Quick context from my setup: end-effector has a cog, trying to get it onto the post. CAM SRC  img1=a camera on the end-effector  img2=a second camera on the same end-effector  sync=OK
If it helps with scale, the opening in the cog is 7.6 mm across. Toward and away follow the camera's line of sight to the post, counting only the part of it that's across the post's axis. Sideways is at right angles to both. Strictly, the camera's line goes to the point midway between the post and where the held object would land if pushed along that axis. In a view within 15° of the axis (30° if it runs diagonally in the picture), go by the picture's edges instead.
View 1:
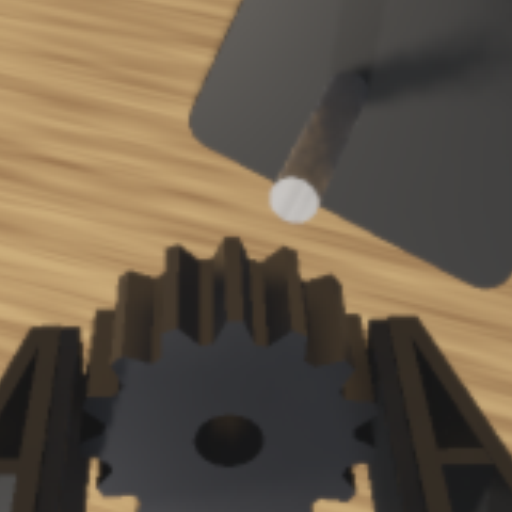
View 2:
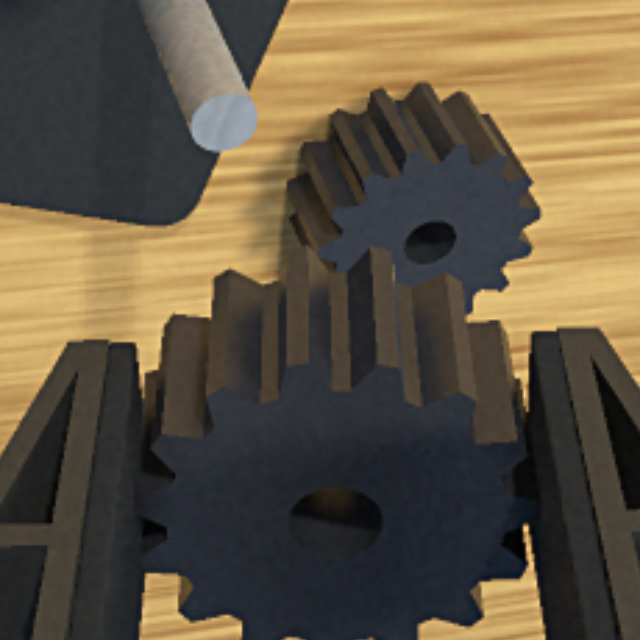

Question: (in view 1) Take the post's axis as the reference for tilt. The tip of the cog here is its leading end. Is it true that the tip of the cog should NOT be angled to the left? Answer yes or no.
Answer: yes

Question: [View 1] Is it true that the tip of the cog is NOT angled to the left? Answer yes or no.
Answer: no

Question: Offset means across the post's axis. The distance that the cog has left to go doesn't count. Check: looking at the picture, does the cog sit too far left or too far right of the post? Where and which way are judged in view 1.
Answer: Too far right

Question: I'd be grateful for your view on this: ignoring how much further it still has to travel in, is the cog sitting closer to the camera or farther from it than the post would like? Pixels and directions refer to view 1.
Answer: closer
